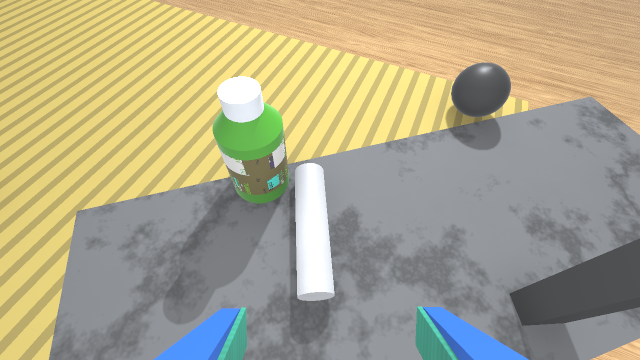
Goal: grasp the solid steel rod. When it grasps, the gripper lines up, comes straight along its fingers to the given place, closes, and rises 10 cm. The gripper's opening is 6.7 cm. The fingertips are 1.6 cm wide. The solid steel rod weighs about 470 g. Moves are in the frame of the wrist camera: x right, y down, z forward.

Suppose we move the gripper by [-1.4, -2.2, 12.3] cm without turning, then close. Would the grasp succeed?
Yes

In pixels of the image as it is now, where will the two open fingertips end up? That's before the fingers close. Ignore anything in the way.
[267, 223] and [348, 223]

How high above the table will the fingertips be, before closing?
1.2 cm

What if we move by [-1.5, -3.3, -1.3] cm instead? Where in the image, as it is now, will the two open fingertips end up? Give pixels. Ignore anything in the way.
[195, 251] and [386, 251]

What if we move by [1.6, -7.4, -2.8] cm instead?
[277, 126] and [500, 128]

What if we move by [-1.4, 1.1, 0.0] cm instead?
[211, 353] and [381, 352]
